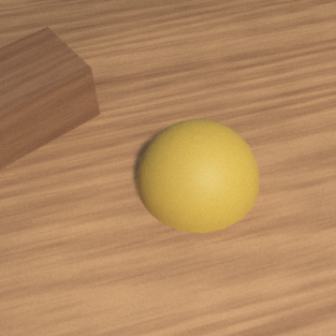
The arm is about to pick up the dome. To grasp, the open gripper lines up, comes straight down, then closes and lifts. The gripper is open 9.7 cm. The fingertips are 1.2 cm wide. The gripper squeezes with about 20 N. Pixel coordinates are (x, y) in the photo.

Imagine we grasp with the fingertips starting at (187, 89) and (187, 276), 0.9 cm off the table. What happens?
It's held firmly, and lifts cleanly.
